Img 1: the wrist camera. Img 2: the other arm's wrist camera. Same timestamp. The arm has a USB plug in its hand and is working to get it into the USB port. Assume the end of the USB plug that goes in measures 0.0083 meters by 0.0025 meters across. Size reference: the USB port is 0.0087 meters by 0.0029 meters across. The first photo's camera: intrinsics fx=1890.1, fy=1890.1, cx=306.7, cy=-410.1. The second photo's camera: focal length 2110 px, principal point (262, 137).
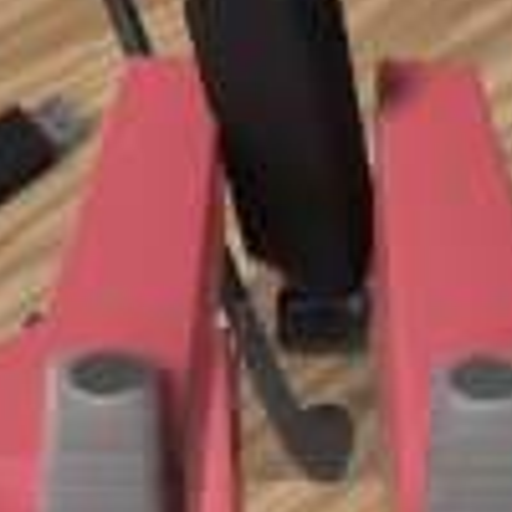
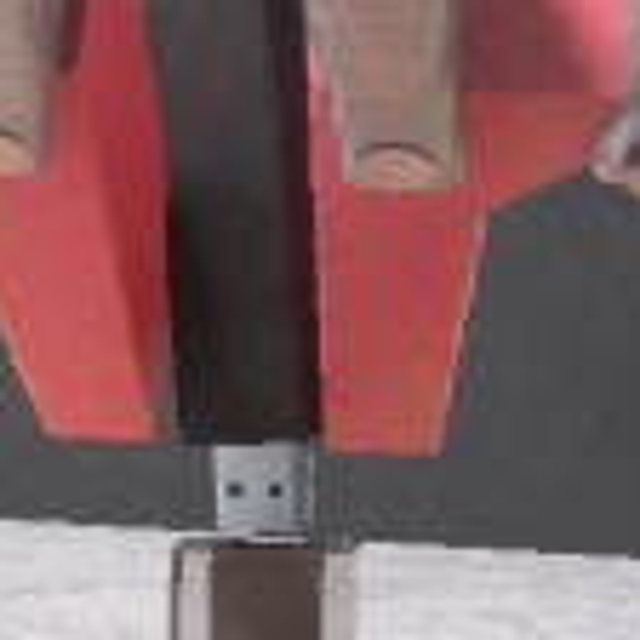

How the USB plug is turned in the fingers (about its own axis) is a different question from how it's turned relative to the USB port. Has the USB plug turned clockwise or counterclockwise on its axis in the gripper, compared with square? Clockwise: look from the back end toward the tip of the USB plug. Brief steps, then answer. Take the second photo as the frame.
Across its tip, its midline runs from (222, 533) to (313, 531)
Square in the fingers, that would run from (214, 536) to (321, 527)
So it's rolled about 27° clockwise
So: Clockwise
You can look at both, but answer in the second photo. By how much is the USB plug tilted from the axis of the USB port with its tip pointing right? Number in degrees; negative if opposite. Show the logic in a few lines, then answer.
Tip at (267, 532)
30 mm back along its center line: (233, 141)
If it were straight, that would be at (275, 139)
The difference has a component of 42.1 px left
At about 12.94 px/mm, that's 42.1 / 12.94 = 3.3 mm
Its back end leans asin(3.3 / 30) = 6° that way, so its tip points right
So: 6
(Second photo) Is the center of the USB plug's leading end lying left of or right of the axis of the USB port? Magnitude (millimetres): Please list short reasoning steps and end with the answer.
Tip at (267, 532), USB port at (267, 545)
Gap along the axis ≈ 1.0 mm
Pushed straight in, it lands at (267, 545)
Its miss has a component of 0.0 px left
Scale that way ≈ 13.12 px/mm
Offset = 0.0 / 13.12 = 0.0 mm
So: 0.0 mm
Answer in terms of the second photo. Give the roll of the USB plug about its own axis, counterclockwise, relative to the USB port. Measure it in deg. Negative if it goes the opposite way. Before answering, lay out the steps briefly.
Across its tip, its midline runs from (222, 533) to (313, 531)
Matched to the USB port, that would run from (214, 536) to (321, 527)
So it's rolled about 27° clockwise
So: -27
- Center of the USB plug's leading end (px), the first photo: (323, 293)
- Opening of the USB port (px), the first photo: (323, 300)
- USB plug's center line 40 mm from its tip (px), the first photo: (263, 14)
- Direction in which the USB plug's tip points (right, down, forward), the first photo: [0.12, 0.77, 0.63]
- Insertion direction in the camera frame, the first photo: [0.01, 0.77, 0.64]
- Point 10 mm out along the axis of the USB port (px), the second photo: (270, 413)
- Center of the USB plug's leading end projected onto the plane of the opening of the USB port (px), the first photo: (323, 299)
